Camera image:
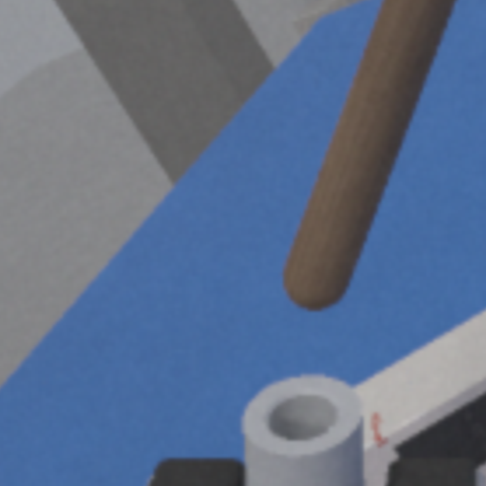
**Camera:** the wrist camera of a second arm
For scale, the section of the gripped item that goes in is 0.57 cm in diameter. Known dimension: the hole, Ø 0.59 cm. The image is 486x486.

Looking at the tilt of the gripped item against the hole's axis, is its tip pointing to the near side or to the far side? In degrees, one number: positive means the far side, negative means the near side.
-6
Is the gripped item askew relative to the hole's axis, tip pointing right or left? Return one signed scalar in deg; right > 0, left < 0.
-21
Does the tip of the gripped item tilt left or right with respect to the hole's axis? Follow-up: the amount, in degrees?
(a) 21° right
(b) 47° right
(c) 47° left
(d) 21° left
d
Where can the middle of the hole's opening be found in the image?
[303, 414]
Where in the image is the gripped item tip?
[305, 305]
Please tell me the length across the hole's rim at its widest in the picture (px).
70
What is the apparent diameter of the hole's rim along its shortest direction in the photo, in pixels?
45
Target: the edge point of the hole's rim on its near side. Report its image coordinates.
[304, 437]
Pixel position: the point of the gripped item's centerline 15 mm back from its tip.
[366, 142]
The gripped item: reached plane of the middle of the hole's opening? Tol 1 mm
no
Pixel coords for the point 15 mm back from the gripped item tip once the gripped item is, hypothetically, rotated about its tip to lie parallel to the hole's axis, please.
[299, 145]
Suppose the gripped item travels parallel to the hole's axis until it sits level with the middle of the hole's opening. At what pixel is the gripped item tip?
[310, 413]
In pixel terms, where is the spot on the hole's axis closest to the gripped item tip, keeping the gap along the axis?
[298, 306]
